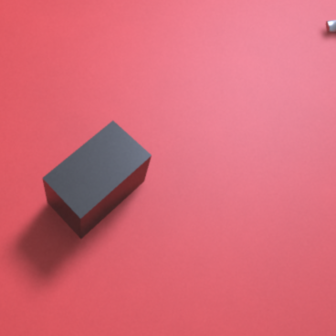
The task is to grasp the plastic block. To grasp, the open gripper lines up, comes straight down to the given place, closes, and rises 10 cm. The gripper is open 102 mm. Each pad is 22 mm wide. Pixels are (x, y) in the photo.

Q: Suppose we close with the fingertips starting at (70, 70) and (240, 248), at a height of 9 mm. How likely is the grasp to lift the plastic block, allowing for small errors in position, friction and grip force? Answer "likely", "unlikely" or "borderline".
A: borderline
